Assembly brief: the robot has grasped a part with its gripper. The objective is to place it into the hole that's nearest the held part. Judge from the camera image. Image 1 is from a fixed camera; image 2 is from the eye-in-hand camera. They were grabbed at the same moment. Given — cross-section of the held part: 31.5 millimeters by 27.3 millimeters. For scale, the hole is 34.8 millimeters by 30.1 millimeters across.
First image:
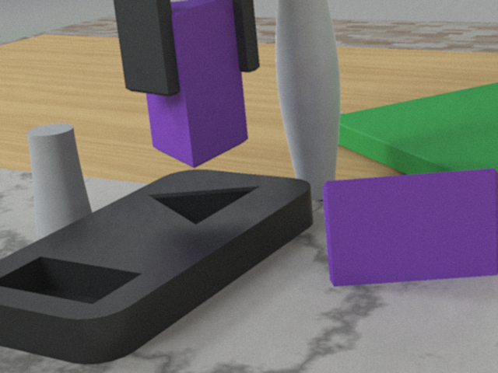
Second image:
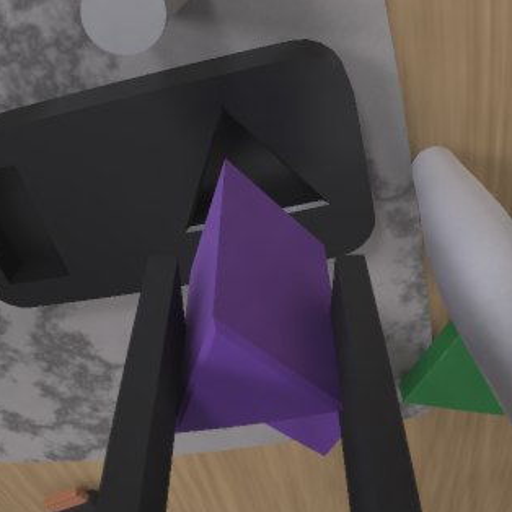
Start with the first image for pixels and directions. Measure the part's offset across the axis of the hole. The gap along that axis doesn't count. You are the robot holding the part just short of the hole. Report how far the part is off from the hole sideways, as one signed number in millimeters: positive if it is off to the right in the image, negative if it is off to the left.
+0.8 mm
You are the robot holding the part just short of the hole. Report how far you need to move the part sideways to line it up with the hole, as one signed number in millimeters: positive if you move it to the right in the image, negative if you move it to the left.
-0.8 mm
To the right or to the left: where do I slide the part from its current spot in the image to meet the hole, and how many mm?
To the left, 0.8 mm
